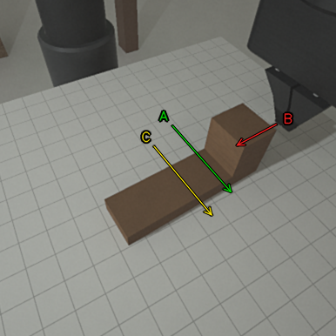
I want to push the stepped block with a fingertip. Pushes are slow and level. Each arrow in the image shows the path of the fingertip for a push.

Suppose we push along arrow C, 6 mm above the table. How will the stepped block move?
It slides, and turns counterclockwise by about 55° (seen from above).
